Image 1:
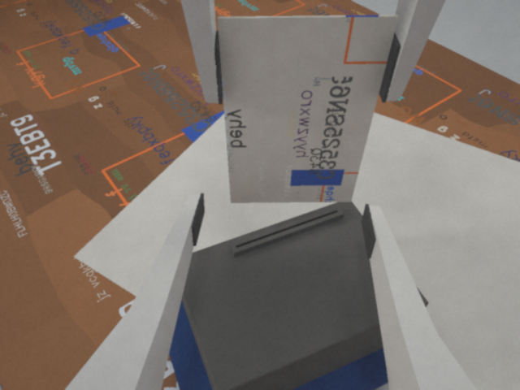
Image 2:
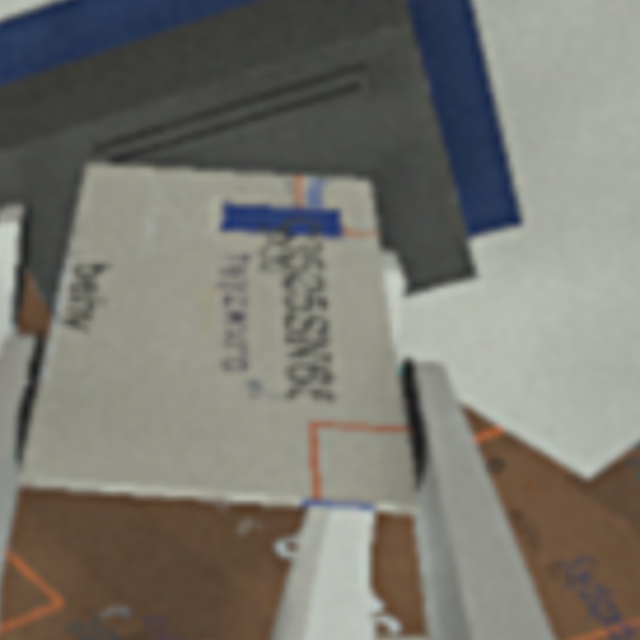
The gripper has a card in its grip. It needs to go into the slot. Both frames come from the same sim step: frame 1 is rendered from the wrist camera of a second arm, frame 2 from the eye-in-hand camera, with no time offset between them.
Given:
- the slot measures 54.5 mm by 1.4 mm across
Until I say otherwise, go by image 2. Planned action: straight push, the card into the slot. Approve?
No. Turn the card 23° counterclockwise, as seen from its rear end. Then slide it straight in.
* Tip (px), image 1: (290, 202)
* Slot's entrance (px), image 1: (288, 228)
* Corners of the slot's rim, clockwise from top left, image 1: (237, 245), (335, 210), (336, 212), (238, 247)
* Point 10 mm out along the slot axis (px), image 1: (289, 215)
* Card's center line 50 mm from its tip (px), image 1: (299, 112)
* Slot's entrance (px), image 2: (229, 125)
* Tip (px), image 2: (227, 173)
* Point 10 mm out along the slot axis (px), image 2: (228, 148)
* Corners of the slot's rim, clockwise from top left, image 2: (110, 158), (354, 83), (355, 89), (112, 163)
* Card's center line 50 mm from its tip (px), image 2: (222, 333)
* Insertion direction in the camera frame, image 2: [0.08, -0.61, 0.78]
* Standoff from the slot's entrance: 20 mm
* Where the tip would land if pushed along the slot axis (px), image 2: (229, 125)
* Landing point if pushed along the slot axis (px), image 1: (288, 228)
